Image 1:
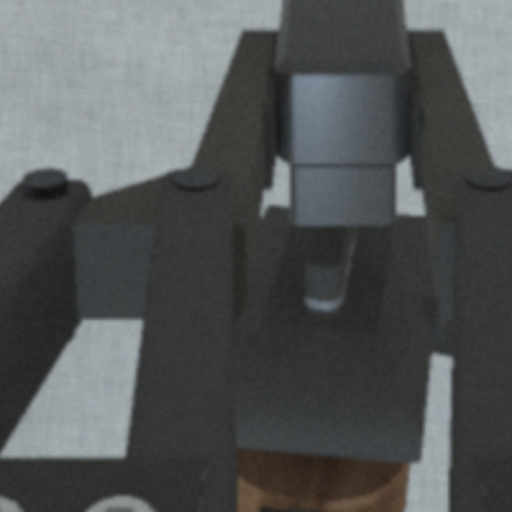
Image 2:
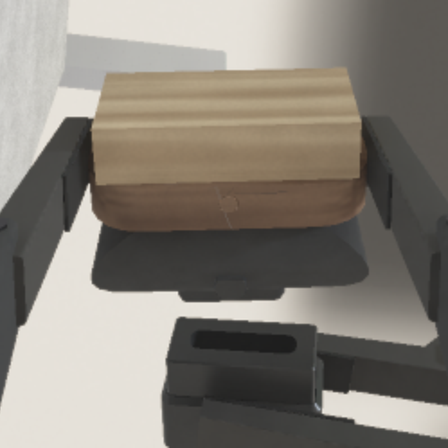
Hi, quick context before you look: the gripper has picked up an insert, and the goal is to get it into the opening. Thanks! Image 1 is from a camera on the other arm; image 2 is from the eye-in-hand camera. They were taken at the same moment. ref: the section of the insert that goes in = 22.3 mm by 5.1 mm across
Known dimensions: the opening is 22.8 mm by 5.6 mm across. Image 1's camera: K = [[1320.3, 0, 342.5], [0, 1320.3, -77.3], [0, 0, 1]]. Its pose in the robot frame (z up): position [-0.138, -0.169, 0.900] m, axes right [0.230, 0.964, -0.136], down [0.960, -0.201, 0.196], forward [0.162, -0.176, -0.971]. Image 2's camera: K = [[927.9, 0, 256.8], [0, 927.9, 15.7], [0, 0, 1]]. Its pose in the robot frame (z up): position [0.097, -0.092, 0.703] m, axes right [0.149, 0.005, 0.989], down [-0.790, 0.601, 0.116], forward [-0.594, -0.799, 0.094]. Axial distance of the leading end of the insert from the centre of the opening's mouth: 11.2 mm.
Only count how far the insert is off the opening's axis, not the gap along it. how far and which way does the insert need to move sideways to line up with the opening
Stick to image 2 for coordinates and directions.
2.2 mm right
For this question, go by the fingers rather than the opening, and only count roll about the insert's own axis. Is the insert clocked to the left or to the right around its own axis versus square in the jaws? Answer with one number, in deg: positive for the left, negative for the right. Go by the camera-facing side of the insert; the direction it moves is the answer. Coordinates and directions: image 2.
0
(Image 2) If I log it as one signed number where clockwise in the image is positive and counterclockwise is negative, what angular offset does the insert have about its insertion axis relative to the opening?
-7°
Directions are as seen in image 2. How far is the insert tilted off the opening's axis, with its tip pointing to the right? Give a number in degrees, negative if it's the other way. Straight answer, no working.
0
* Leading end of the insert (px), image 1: (332, 224)
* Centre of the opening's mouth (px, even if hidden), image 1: (343, 165)
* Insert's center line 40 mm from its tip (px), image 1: (333, 444)
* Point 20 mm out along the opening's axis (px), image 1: (343, 285)
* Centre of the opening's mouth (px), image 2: (243, 341)
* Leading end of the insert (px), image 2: (231, 293)
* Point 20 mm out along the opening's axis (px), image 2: (241, 264)
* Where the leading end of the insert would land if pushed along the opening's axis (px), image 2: (232, 335)
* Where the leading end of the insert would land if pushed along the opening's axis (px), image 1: (332, 156)
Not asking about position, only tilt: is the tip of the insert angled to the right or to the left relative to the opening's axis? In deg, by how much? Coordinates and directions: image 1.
0°
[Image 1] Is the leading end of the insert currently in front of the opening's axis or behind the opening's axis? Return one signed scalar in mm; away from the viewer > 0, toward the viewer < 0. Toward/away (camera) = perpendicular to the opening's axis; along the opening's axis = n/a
2.4
